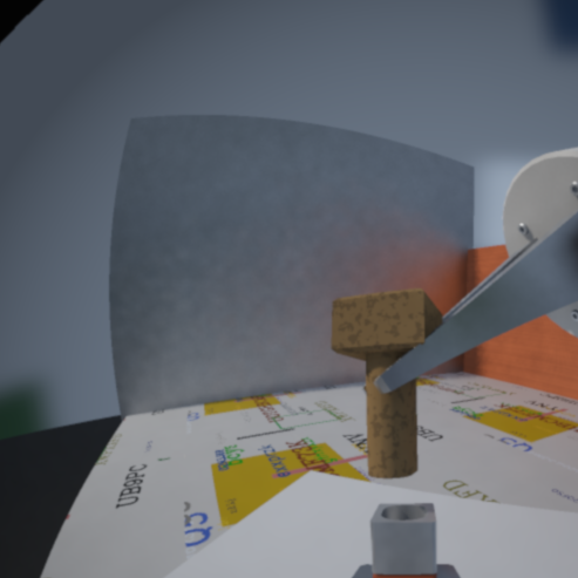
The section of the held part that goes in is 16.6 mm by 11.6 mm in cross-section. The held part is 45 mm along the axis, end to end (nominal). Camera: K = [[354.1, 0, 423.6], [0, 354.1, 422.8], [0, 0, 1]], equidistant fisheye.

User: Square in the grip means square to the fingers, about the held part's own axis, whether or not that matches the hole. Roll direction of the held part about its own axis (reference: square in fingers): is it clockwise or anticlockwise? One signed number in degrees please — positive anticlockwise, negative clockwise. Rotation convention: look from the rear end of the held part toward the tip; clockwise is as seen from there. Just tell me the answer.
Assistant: -32
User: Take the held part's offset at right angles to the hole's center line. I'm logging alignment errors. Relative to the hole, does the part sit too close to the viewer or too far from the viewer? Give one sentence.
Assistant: It sits too far from the viewer.
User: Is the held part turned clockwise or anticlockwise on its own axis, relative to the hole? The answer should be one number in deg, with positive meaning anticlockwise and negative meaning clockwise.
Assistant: -14
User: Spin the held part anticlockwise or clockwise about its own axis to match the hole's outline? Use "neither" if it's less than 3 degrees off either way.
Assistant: anticlockwise
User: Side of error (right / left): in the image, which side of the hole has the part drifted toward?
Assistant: Left
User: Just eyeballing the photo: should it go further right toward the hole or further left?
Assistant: It should go further right.
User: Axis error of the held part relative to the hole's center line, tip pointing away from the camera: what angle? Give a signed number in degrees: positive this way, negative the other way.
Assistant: +3
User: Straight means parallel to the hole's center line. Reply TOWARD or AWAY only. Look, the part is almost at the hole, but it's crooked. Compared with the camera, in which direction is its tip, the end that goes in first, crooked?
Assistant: AWAY
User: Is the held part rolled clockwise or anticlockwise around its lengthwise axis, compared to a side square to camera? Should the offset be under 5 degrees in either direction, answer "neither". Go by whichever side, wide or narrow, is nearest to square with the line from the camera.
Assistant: clockwise
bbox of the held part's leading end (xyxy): [368, 467, 417, 478]
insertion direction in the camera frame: [0.02, 1.00, -0.01]
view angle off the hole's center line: 76 degrees
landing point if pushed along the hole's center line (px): [394, 509]
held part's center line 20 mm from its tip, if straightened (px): [392, 396]
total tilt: 3 degrees
